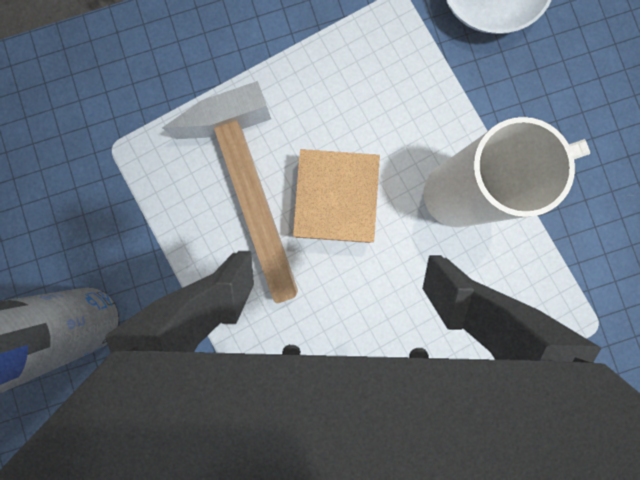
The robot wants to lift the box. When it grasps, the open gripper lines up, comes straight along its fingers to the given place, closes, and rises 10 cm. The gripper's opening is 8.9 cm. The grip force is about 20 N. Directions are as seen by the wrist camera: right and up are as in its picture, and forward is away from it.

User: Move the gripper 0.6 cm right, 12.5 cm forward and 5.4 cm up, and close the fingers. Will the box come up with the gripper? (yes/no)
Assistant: yes
